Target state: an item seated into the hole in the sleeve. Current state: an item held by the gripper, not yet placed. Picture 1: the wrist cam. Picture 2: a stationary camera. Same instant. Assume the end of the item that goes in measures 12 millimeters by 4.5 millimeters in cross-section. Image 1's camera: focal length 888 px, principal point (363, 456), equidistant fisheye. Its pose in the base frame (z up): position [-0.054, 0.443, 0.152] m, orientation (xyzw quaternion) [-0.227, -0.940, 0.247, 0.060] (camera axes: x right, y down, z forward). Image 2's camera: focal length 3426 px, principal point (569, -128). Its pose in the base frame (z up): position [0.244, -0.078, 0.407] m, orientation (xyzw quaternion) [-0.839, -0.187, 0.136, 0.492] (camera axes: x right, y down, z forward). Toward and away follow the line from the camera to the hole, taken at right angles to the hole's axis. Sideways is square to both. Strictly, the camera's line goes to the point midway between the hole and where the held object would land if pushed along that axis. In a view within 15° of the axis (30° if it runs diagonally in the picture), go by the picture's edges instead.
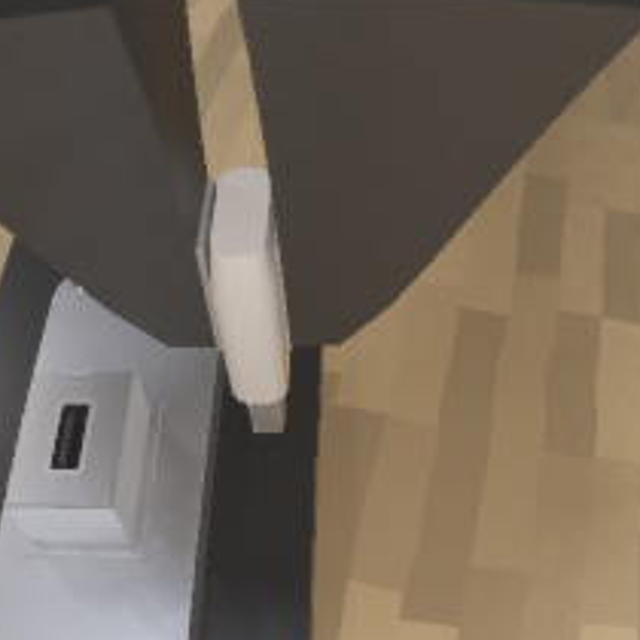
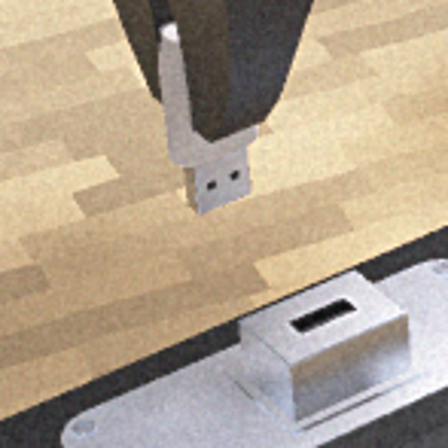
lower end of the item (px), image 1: (270, 399)
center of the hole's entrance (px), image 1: (70, 435)
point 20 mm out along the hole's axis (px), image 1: (32, 365)
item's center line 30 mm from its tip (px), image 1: (249, 265)
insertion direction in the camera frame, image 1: [0.00, 0.49, 0.87]
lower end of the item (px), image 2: (219, 200)
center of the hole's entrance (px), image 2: (322, 316)
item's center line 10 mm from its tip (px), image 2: (215, 156)
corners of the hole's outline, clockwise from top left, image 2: (287, 322), (343, 297), (358, 309), (301, 334)
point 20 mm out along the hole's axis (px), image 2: (314, 227)
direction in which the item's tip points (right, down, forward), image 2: [0.04, 0.88, 0.48]
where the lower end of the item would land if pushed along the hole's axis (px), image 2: (224, 238)
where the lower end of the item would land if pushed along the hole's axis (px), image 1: (275, 429)
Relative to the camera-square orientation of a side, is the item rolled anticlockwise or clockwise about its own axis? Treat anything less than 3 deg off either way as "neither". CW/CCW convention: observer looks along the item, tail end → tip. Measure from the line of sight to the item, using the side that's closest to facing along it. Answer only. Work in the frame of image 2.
anticlockwise
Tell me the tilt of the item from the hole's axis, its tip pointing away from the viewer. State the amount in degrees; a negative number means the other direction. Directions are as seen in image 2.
0.0
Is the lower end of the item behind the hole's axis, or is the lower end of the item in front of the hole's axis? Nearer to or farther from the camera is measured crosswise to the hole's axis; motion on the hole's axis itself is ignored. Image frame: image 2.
behind
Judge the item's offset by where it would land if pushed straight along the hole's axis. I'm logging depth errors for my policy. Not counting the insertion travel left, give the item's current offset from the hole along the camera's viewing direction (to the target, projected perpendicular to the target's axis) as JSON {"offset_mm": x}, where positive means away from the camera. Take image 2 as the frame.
{"offset_mm": 29.2}
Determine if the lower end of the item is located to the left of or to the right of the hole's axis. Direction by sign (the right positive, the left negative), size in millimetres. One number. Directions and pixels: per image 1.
31.4
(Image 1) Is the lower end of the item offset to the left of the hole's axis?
no
